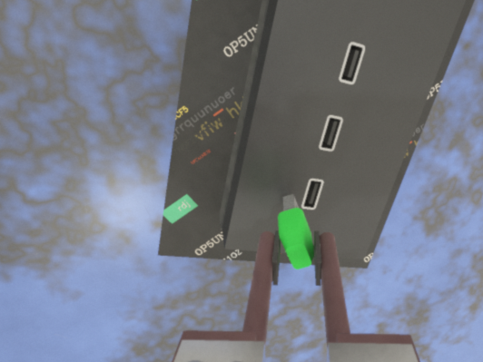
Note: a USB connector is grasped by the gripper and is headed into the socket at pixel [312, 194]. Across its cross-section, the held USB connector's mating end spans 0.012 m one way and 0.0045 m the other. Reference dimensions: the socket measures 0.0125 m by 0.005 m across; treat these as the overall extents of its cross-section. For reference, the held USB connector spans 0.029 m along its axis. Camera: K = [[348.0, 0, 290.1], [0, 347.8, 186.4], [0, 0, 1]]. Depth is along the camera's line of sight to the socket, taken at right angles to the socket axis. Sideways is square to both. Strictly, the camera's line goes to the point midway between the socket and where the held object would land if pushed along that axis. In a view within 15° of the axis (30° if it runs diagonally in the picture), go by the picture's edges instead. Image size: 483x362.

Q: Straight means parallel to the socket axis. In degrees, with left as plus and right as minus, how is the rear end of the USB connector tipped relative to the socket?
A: +12°

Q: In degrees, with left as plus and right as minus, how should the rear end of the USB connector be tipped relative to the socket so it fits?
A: -12°

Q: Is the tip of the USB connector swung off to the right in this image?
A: Yes.

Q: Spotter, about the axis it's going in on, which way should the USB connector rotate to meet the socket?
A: Clockwise

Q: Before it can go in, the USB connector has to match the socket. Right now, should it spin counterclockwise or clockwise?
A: clockwise

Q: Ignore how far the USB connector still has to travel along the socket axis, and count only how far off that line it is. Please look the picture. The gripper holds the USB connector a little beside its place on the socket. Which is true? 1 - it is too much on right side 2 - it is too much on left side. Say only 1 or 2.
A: 2

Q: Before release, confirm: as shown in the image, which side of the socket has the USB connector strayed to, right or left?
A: Left

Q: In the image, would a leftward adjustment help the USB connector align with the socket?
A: No

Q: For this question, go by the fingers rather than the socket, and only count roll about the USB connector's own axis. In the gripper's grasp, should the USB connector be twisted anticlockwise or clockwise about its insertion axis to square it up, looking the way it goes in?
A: Clockwise
